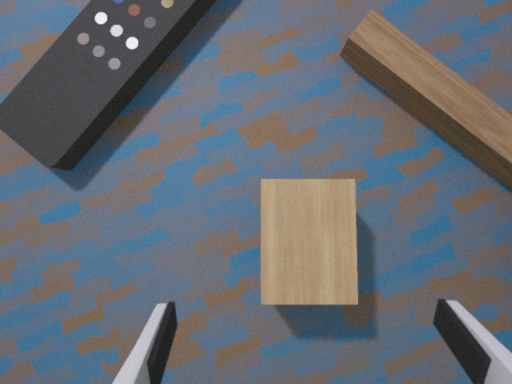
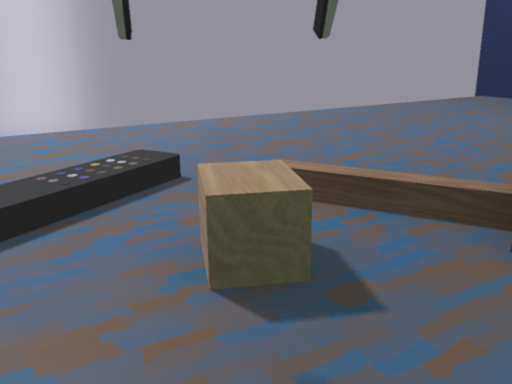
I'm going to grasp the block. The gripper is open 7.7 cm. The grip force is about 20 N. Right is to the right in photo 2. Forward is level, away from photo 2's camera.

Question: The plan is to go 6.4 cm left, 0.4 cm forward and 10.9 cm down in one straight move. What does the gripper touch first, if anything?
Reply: The block
